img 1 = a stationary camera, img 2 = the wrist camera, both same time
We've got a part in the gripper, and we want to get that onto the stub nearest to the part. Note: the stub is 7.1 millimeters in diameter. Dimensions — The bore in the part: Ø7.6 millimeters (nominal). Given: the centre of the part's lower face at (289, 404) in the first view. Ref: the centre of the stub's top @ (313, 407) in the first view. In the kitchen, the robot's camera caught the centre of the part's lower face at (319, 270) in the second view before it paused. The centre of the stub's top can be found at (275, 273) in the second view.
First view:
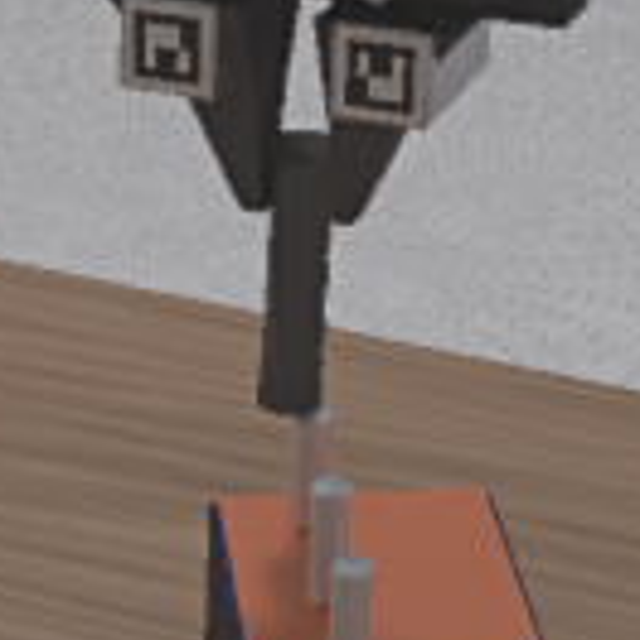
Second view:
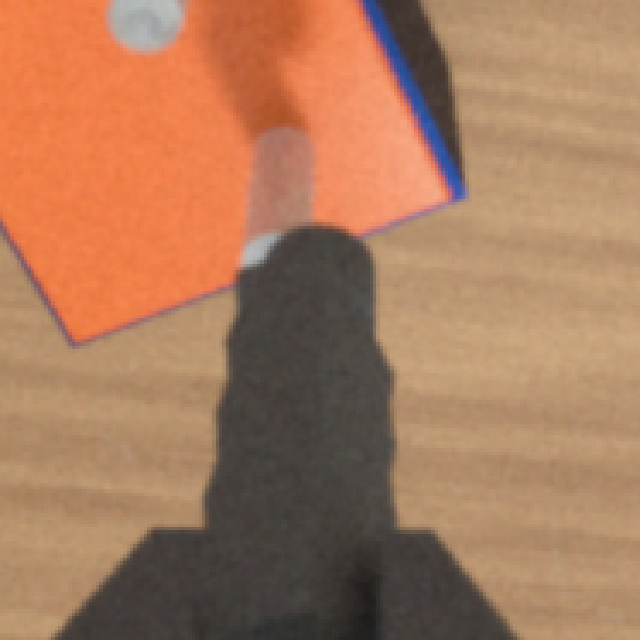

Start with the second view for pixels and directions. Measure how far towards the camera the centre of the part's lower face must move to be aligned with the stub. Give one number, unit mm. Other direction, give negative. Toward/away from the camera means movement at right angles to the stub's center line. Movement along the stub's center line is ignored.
-1

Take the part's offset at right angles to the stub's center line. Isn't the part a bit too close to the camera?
Yes

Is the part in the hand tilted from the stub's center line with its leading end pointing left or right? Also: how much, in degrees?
Right, 1°

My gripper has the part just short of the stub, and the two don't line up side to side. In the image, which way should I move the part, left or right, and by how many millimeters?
Left, 4 mm

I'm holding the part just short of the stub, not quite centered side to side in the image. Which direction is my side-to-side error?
Rightward.

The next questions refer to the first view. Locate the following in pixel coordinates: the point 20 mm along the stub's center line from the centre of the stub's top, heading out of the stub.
(317, 303)

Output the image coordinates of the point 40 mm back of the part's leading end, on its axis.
(301, 195)

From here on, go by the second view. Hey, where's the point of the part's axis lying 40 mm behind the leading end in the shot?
(300, 602)

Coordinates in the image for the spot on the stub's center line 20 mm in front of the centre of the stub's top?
(266, 414)

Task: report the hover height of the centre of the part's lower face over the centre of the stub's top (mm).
0 mm

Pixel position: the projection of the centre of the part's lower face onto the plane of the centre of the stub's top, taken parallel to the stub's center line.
(319, 268)

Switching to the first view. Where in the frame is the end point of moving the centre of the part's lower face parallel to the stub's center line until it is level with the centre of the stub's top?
(289, 405)
